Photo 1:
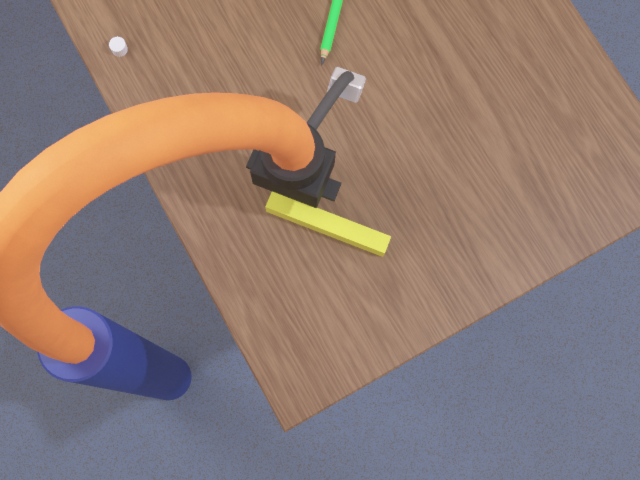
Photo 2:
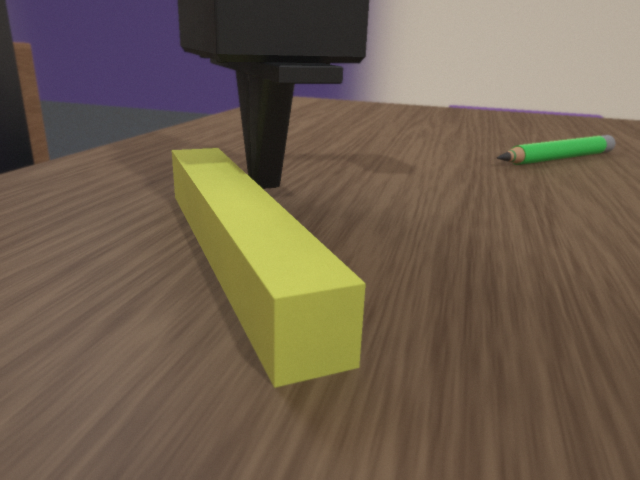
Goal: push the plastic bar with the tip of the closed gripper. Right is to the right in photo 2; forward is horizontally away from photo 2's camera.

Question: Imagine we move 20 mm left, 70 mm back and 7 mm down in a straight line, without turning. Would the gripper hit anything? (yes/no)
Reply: yes
